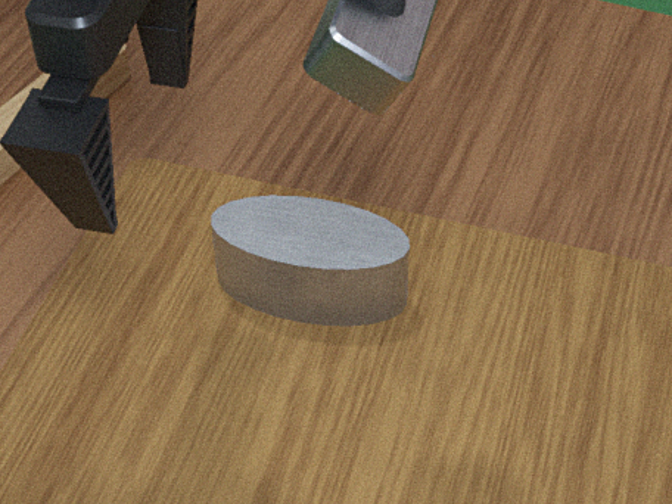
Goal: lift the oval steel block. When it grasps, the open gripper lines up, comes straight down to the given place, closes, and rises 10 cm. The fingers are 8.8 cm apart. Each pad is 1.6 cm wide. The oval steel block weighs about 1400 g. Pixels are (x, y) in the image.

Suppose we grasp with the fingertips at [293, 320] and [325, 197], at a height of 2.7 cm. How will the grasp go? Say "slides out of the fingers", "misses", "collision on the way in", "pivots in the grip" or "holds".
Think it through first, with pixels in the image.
Way in: clear.
The fingers overlap it by 1.7 cm from their tips.
Width at the pads: 4.8 cm
Once gripped, the pads press on it head-on.
Weight: about 1400 g
Center of mass: [310, 260], 0.1 cm horizontally from the middle of where it's gripped
The pads can hold that.
Answer: holds
